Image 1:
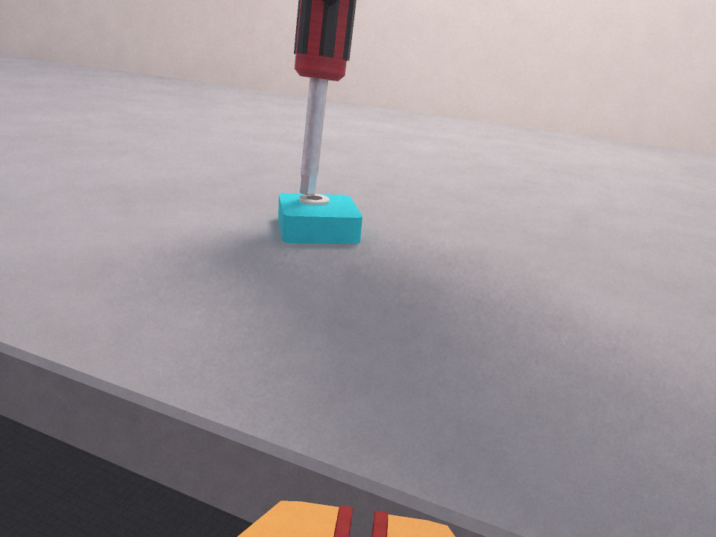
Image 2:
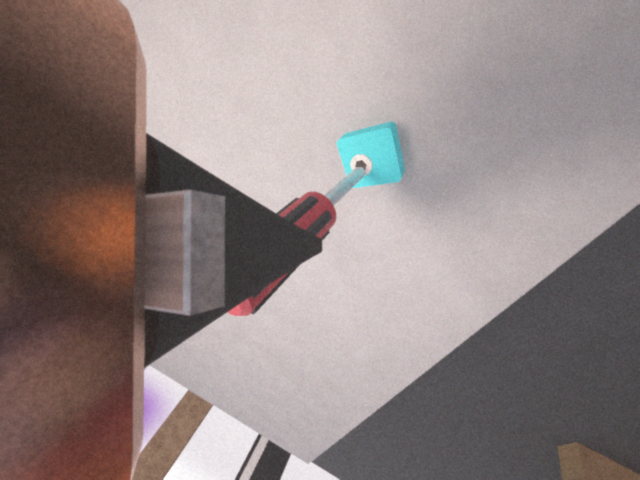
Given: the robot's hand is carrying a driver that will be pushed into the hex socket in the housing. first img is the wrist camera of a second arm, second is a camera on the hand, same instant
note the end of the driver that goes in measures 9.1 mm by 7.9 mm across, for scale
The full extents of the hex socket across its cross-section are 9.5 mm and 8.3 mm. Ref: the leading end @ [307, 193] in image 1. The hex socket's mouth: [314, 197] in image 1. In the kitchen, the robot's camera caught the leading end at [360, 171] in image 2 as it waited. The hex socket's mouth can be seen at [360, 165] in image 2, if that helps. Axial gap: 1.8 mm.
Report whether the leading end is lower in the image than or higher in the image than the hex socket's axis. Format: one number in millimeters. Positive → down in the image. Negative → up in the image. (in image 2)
3.9

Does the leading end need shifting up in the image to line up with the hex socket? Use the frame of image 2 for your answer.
yes

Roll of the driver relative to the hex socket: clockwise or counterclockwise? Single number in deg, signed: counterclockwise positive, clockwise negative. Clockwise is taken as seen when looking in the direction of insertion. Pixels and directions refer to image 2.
-5

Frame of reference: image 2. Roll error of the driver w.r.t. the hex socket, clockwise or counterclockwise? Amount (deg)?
clockwise, 5 degrees

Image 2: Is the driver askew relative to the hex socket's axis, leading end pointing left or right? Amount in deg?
right, 6 degrees

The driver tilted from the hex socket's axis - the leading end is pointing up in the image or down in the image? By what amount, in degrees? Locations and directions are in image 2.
down, 1 degree

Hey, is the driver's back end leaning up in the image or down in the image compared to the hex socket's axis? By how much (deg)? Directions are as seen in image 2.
up, 1 degree
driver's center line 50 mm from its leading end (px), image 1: [317, 95]
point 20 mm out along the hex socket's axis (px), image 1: [316, 160]
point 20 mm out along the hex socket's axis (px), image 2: [351, 177]
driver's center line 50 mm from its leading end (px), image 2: [326, 202]
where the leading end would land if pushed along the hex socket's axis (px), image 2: [360, 170]
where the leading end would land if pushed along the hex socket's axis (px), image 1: [307, 196]

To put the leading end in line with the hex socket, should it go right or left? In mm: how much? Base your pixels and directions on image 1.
right, 3.9 mm

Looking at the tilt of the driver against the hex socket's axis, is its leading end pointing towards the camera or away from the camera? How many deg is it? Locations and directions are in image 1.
towards, 6 degrees
